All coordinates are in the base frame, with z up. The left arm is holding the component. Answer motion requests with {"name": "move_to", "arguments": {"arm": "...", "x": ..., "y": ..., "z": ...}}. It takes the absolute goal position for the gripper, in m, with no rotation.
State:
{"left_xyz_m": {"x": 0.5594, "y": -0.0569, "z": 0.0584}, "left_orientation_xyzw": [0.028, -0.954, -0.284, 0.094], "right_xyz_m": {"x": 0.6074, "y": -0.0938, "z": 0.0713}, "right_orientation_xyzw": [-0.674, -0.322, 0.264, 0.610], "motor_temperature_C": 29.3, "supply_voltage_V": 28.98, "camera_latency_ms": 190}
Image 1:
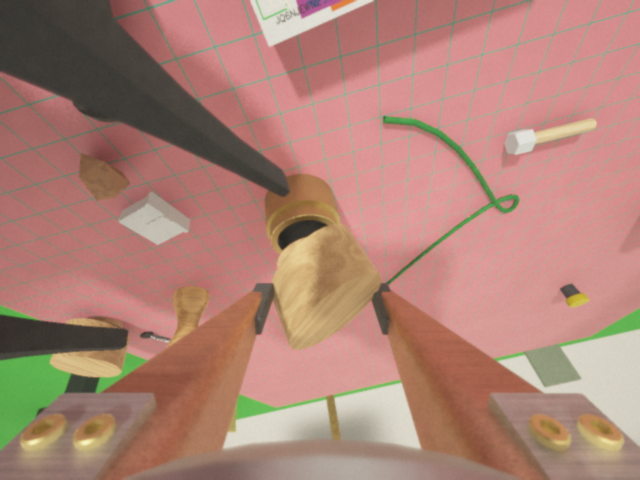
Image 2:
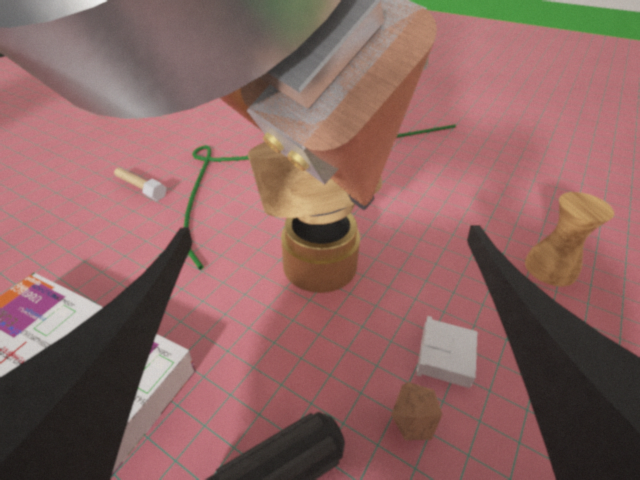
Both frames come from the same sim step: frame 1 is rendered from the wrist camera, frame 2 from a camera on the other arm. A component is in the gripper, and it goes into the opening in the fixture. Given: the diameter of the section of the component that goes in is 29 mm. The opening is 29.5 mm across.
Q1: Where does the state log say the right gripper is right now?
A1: {"x": 0.6074, "y": -0.0938, "z": 0.0713}

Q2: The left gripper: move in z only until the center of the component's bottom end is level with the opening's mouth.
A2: {"name": "move_to", "arguments": {"arm": "left", "x": 0.5594, "y": -0.0569, "z": 0.0480}}

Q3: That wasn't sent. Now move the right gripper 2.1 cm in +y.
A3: {"name": "move_to", "arguments": {"arm": "right", "x": 0.6074, "y": -0.0728, "z": 0.0713}}
